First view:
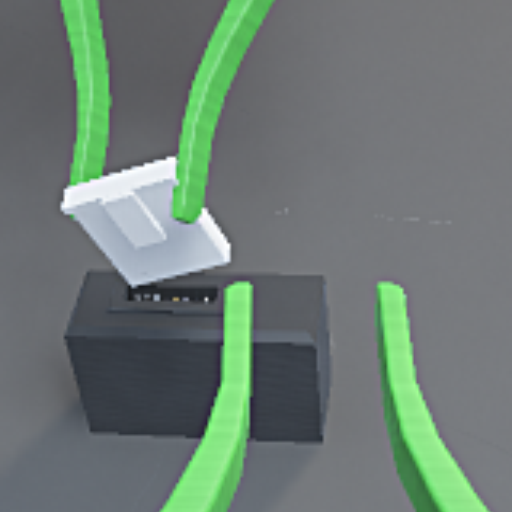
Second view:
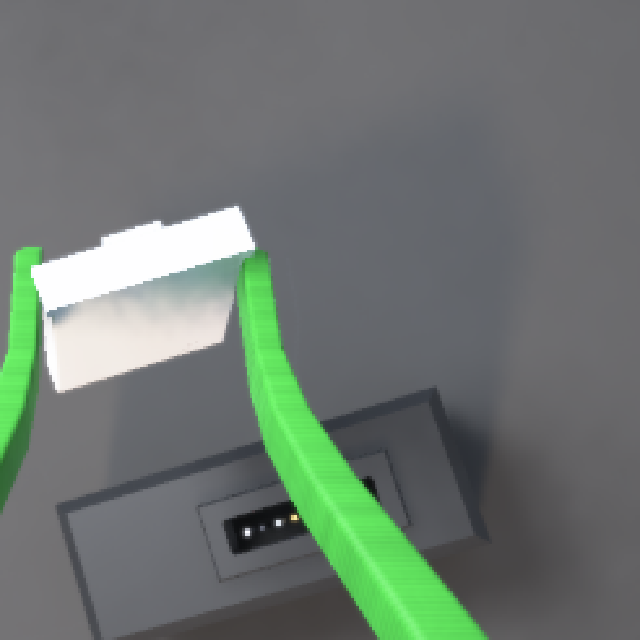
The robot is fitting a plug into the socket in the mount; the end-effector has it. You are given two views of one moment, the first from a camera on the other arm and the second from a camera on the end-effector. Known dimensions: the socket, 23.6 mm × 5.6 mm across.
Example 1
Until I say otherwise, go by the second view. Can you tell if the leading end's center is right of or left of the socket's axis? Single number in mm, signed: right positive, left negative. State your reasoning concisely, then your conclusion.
Leading end at [135, 350], socket at [301, 516]
Gap along the axis ≈ 32.1 mm
Pushed straight in, it lands at [174, 369]
Its miss has a component of 124.6 px left
Scale that way ≈ 6.54 px/mm
Offset = 124.6 / 6.54 = 19.1 mm
=> -19.1
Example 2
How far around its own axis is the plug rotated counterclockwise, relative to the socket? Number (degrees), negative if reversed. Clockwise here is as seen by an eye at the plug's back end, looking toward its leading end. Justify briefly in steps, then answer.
Across its leading end, its midline runs from [51, 376] to [217, 325]
Matched to the socket, that would run from [50, 372] to [218, 329]
So it's rolled about 3° counterclockwise
=> +3
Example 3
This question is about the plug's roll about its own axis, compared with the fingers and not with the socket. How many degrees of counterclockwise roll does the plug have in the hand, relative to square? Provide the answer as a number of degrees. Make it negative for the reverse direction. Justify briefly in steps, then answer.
Across its leading end, its midline runs from [51, 376] to [217, 325]
Square in the fingers, that would run from [47, 350] to [222, 350]
So it's rolled about 18° counterclockwise
=> +18
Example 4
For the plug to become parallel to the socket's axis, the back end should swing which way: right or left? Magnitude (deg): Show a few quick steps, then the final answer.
Leading end at [135, 350]
20 mm back along its center line: [140, 287]
If it were straight, that would be at [102, 335]
The difference has a component of 36.6 px right
At about 8.4 px/mm, that's 36.6 / 8.4 = 4.4 mm
Its back end leans asin(4.4 / 20) = 13° that way, so its leading end points left
=> 13° left
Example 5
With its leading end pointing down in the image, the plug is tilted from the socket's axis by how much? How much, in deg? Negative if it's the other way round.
+16
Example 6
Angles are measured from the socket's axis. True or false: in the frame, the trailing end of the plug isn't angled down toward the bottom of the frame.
True
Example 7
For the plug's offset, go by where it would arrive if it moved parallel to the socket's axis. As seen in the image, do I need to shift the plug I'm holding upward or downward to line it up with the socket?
downward
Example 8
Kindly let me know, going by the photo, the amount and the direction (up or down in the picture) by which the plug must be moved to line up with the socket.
Down, 22.3 mm
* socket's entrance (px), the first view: [170, 293]
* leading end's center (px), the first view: [180, 266]
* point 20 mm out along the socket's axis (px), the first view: [159, 230]
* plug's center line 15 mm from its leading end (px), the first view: [147, 223]
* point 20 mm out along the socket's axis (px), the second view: [291, 521]
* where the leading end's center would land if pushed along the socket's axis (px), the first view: [198, 372]
